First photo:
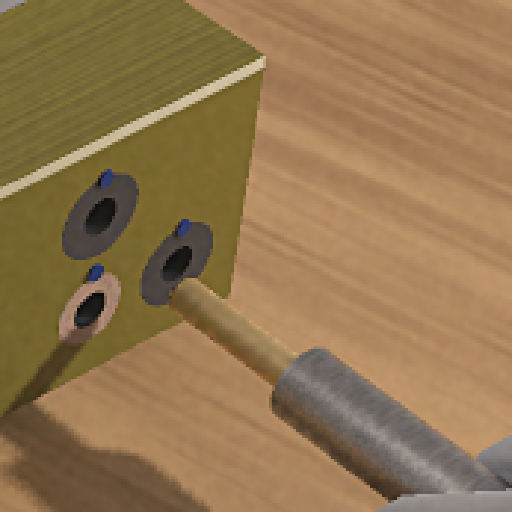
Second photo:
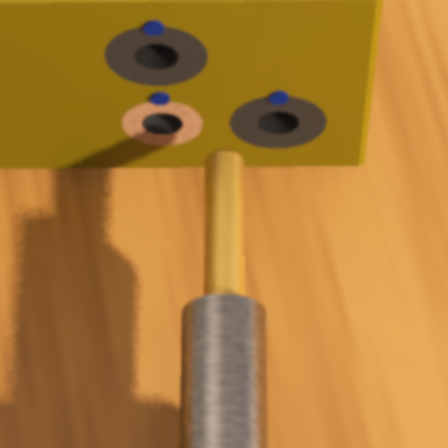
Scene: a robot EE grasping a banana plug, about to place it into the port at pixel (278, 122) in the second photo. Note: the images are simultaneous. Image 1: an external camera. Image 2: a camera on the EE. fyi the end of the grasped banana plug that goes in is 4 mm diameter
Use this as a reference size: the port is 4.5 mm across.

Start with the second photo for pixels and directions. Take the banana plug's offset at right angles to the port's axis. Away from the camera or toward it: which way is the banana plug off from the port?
toward
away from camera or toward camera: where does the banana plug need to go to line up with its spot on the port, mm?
away from camera, 3.2 mm
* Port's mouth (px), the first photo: (176, 264)
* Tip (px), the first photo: (179, 291)
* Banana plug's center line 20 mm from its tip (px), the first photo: (314, 392)
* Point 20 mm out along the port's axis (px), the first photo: (309, 362)
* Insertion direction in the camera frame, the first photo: [-0.58, -0.59, 0.56]
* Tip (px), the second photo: (223, 156)
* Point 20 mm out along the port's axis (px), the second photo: (281, 289)
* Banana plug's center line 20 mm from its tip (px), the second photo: (223, 331)
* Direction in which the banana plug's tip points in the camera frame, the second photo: [0.00, -0.88, 0.48]
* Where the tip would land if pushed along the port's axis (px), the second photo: (223, 106)
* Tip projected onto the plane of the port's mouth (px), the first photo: (139, 261)
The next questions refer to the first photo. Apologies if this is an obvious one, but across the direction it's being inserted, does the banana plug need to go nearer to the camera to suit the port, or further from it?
further
